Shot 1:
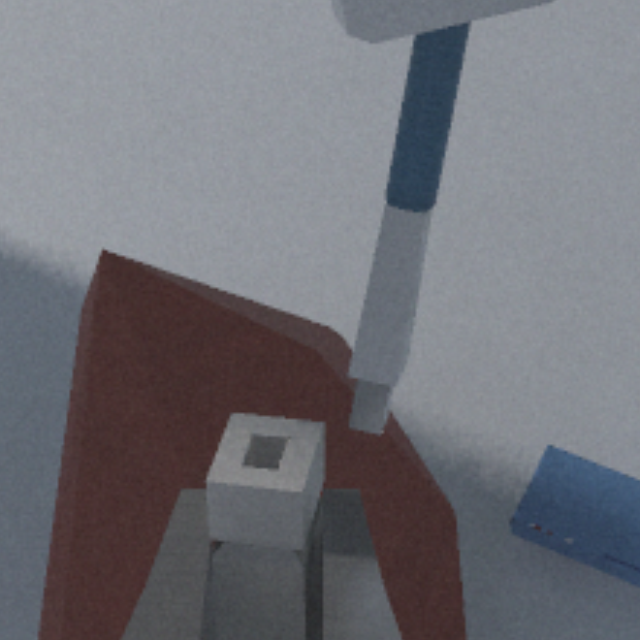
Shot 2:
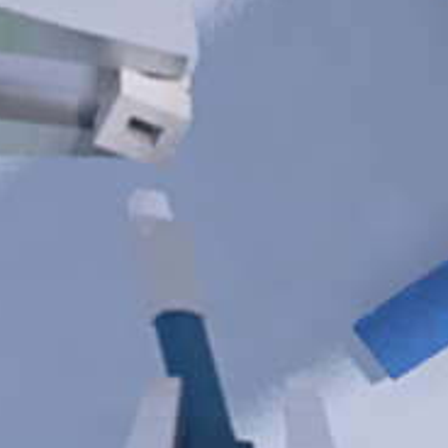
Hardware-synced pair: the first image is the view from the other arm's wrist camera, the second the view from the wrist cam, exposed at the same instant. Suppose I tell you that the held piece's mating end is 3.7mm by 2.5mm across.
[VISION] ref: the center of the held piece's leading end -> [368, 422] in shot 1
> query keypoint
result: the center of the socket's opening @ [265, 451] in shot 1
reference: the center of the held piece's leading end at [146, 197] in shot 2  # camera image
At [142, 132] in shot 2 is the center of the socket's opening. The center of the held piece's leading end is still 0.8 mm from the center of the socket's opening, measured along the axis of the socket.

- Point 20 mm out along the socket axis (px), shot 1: [257, 224]
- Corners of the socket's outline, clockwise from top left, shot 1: [254, 433], [288, 437], [278, 469], [242, 465]
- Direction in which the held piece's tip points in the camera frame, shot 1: [-0.16, 0.93, 0.34]
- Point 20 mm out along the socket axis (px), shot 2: [141, 240]
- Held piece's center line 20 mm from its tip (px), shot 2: [182, 336]
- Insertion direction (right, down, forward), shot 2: [-0.07, -0.60, 0.79]
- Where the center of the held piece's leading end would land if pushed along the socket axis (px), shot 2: [146, 193]
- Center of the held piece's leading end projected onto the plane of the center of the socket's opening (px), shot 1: [368, 430]
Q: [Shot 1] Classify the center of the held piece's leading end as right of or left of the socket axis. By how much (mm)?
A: 8 mm right
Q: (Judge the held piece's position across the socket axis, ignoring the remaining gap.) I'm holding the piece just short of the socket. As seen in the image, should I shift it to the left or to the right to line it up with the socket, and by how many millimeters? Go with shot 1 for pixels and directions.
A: To the left, 8 mm
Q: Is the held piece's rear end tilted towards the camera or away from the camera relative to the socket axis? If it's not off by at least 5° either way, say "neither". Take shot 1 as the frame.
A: Away
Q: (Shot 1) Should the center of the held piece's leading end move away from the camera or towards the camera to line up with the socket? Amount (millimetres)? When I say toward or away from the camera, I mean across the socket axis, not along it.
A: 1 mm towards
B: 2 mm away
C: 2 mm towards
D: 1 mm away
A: C
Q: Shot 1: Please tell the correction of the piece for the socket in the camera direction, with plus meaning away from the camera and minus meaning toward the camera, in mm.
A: -2 mm
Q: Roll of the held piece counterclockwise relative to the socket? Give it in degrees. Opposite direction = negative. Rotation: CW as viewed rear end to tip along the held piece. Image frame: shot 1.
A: -1
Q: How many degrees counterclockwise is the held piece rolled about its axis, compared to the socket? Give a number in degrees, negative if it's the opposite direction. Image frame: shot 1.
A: -1
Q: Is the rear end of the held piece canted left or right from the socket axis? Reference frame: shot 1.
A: Right
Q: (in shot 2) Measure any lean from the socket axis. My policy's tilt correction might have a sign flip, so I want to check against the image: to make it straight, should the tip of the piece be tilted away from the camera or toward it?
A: The tip should be tilted away from the camera.
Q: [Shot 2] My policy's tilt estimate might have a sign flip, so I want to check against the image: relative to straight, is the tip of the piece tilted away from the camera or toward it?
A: The tip is tilted toward the camera.
